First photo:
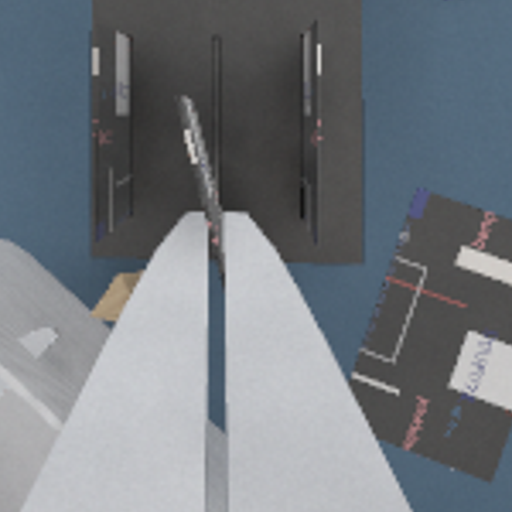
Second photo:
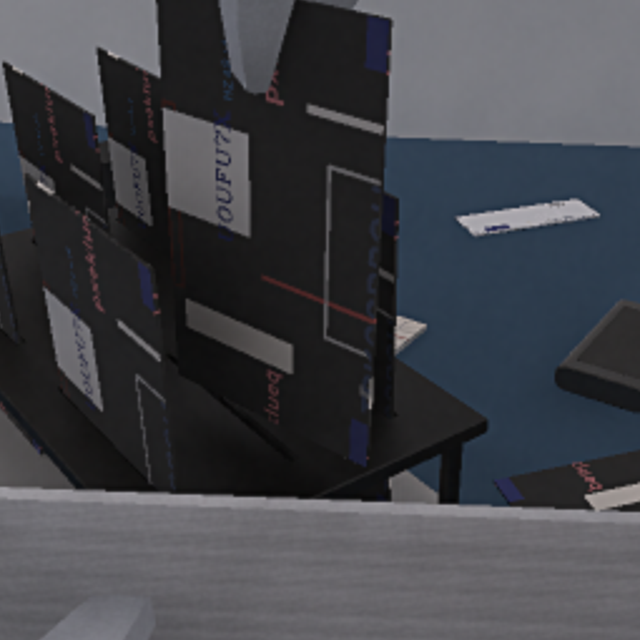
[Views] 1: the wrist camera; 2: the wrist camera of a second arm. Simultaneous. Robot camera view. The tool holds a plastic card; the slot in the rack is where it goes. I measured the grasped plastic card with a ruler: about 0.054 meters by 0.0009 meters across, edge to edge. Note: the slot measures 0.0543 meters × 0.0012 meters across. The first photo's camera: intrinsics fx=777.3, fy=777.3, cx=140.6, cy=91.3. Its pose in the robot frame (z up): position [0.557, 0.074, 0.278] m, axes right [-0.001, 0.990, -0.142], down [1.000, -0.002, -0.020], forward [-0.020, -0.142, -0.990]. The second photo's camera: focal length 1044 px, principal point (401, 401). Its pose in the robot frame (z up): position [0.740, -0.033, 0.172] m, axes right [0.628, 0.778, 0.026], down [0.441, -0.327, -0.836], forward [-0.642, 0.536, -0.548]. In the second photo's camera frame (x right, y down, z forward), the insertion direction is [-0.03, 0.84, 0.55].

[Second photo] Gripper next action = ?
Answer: Tilt the plastic card's back end 2° to the left, pivoting on its tip. Twist it 14° clockwise, as seen from its back end. Move the plastic card 8.9 mm to the left and 16.0 mm away from the viewer. Then guide it straight in.
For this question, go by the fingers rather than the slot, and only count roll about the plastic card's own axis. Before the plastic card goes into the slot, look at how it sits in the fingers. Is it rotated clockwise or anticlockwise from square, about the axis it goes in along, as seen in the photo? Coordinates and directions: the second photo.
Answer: It's rotated anticlockwise from square.
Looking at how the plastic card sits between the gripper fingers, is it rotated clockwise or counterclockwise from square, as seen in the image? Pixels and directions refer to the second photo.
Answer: Counterclockwise
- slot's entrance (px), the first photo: (215, 126)
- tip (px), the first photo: (213, 189)
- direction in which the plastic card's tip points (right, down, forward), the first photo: [0.10, 0.02, 1.00]
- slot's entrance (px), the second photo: (225, 401)
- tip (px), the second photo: (268, 418)
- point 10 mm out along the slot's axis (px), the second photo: (222, 363)
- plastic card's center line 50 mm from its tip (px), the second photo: (266, 193)
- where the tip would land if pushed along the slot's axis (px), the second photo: (269, 439)
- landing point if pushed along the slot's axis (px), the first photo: (214, 187)
